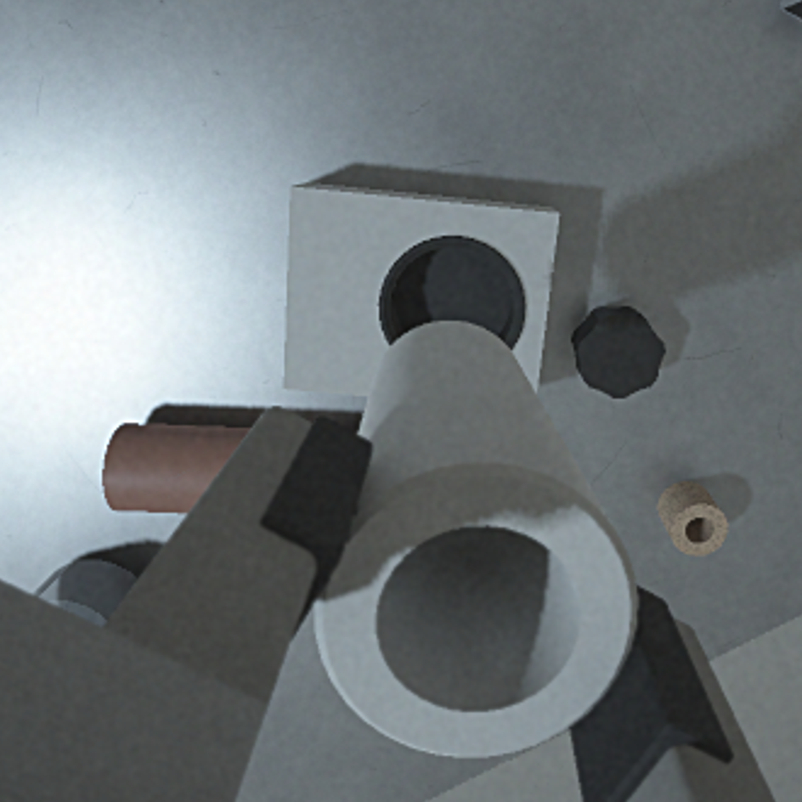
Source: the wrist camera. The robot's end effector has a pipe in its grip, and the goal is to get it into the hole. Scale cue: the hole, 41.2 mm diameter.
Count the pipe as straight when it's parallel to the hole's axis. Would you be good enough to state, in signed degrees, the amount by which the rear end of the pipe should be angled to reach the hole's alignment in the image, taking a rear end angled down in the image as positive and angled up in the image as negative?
+4°
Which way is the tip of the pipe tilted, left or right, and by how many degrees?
Left, 3 degrees
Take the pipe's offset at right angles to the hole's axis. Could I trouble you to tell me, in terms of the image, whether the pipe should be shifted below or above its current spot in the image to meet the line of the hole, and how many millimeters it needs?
Above, 7 mm
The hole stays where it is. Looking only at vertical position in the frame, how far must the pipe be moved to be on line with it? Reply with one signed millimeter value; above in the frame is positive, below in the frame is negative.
+7 mm
